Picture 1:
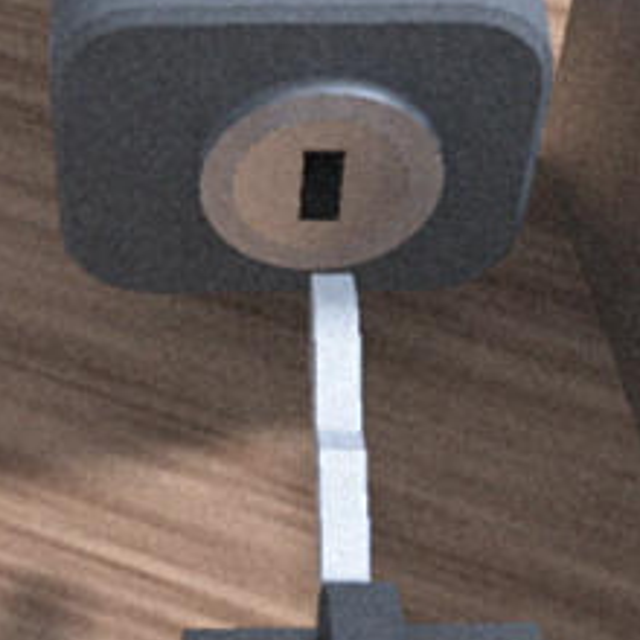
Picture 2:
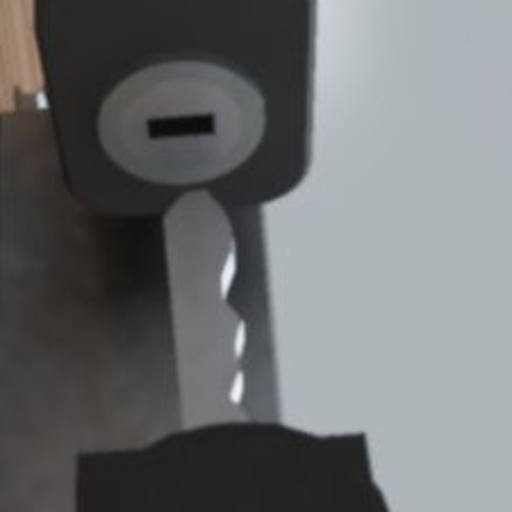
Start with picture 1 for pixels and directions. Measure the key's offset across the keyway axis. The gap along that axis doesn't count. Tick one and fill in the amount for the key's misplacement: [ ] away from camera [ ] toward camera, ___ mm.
Toward camera, 1.1 mm
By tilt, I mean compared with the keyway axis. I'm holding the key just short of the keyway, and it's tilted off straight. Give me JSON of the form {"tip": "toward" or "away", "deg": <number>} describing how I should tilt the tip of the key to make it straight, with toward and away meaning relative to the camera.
{"tip": "toward", "deg": 3}
